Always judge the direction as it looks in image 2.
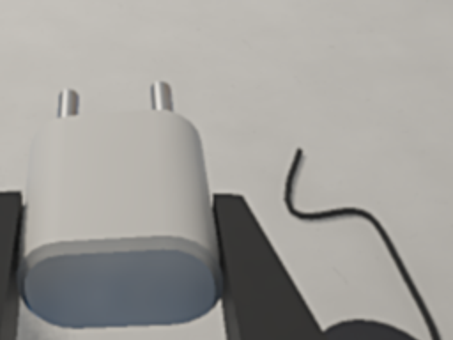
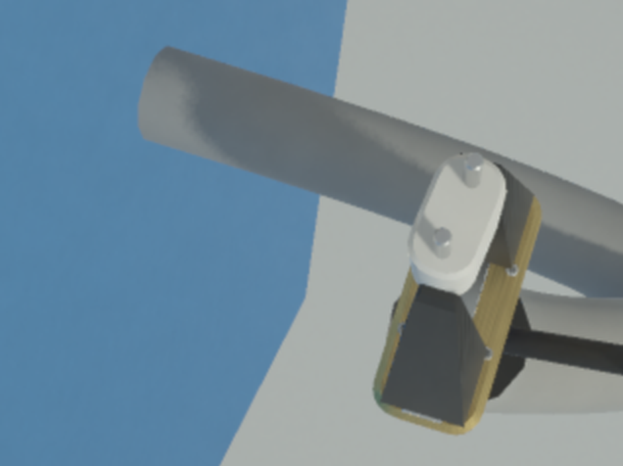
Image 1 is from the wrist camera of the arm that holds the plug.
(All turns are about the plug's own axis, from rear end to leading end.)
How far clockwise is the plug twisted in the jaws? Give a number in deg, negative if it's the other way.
5
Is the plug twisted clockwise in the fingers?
Yes
